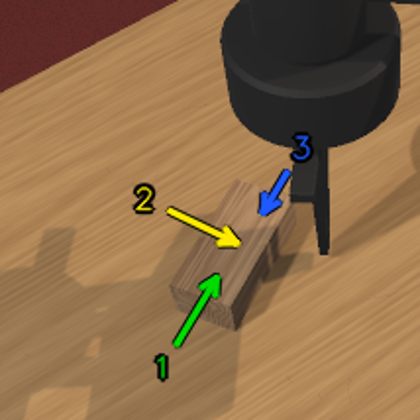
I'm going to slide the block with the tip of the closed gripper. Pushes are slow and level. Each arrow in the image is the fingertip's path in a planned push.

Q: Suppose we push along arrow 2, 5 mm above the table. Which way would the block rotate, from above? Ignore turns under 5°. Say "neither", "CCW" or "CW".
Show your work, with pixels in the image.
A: The push goes from (169, 210) to (236, 243).
In the image, it goes mostly right.
The center of mass is at (235, 253). Projected to the push's height, it's at (237, 261).
The push's line passes above the center of mass.
Pushing right, above the center of mass, turns it clockwise.
Answer: CW
